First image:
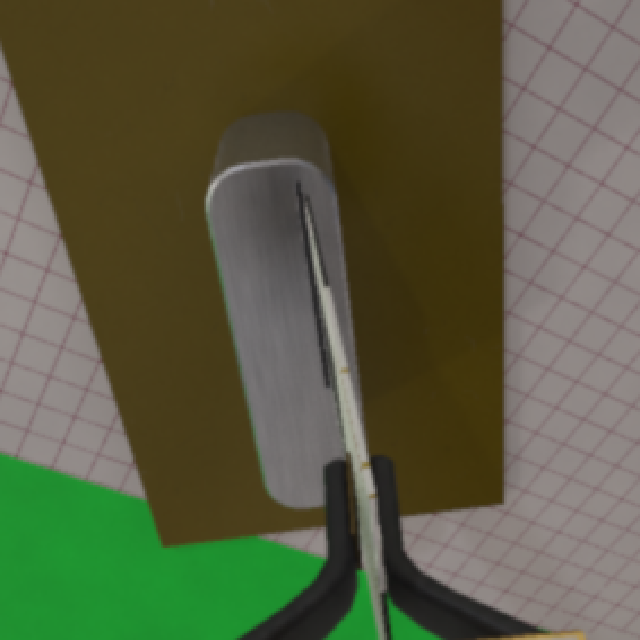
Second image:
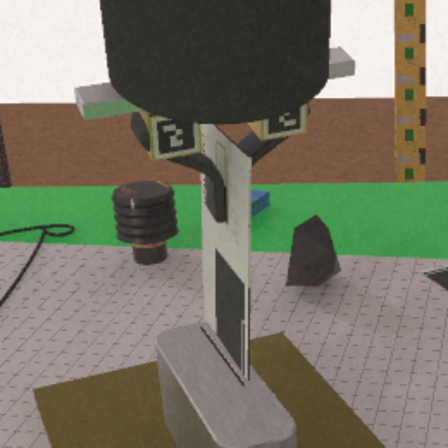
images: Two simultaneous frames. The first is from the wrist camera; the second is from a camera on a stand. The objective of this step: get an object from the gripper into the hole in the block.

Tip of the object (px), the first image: (321, 303)
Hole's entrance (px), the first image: (314, 293)
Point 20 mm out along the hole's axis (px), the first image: (317, 338)
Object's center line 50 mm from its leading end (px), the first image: (352, 452)
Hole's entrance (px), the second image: (221, 354)
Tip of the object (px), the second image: (225, 346)
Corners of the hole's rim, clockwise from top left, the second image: (200, 328), (203, 327), (245, 384), (242, 384)
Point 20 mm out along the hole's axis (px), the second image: (217, 308)
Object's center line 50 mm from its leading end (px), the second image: (224, 228)
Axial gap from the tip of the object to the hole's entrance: 3.5 mm
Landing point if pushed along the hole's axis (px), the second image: (226, 354)
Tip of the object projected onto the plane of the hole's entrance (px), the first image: (321, 296)

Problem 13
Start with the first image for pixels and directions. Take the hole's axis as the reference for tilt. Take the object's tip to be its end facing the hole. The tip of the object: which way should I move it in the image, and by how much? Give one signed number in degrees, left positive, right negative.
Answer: -4°

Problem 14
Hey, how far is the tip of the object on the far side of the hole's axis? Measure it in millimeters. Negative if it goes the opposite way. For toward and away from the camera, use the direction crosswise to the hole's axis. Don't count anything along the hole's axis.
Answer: 0.7

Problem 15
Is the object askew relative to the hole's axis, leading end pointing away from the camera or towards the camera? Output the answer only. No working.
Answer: Towards

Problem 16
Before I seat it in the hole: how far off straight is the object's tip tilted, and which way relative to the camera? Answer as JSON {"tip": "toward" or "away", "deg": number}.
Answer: {"tip": "toward", "deg": 3}

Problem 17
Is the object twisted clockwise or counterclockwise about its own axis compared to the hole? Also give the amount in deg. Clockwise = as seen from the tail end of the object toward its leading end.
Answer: 0 degrees

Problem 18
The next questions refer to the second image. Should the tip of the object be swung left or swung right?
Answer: It should be swung right.

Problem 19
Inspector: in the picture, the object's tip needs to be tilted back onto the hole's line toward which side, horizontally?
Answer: Right
